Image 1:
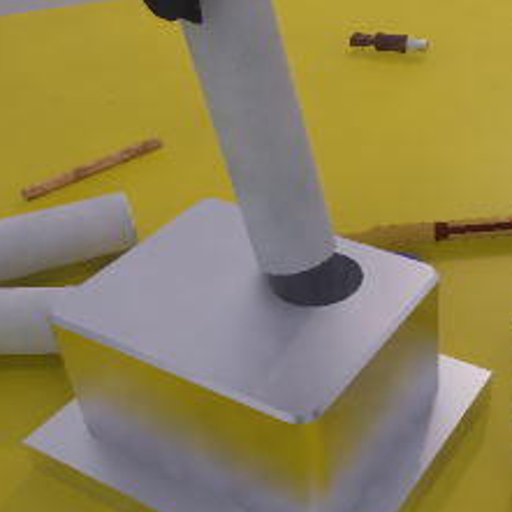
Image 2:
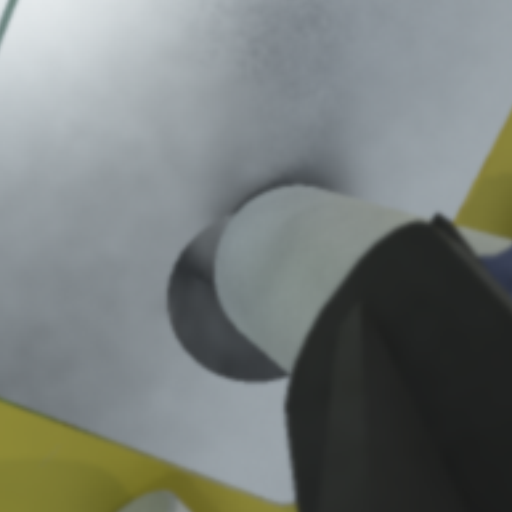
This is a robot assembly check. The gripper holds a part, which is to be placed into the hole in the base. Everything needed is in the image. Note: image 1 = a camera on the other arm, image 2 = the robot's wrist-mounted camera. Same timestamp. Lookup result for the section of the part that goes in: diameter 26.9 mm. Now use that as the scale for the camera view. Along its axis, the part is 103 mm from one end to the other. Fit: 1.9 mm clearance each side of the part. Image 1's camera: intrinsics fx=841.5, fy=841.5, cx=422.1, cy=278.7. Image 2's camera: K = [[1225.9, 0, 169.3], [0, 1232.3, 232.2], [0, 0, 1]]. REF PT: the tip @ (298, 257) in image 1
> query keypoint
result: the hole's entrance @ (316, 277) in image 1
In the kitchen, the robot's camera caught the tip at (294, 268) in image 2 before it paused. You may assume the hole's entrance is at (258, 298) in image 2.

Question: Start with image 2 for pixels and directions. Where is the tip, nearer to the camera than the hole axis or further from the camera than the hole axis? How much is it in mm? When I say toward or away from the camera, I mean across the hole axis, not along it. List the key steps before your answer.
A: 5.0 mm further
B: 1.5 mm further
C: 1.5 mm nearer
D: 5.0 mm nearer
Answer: Image 2: tip at (294, 268), hole at (258, 298)
Image 1: tip at (298, 257), hole at (316, 277)
Let g be the gap along the axis, d the offset away from image 2's camera, and s the offset to the right in image 2
s ≈ 7.2 mm
In image 2 it looks -3.3 mm out along the axis: 0.37 g + 0.93 d - 0.04 s = -3.3
In image 1 it looks 7.5 mm out along the axis: 0.8 g + 0.04 d + 0.59 s = 7.5
Solving: g = 4.3 mm, d = -5.0 mm
So: D
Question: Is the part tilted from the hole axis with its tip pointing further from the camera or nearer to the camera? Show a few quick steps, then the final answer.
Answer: Tip at (294, 268)
20 mm back along its center line: (329, 287)
If it were straight, that would be at (310, 313)
The difference has a component of 18.3 px nearer to the camera
At about 6.34 px/mm, that's 18.3 / 6.34 = 2.9 mm
Its back end leans asin(2.9 / 20) = 8° that way, so its tip points further from the camera
So: further
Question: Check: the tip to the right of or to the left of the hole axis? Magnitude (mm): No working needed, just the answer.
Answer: right, 7.2 mm
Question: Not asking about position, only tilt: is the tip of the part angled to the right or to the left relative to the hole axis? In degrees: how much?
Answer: left, 11°
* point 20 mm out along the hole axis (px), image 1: (311, 227)
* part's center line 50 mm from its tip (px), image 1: (256, 113)
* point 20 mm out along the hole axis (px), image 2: (270, 345)
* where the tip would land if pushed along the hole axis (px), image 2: (291, 259)
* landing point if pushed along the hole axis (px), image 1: (299, 267)
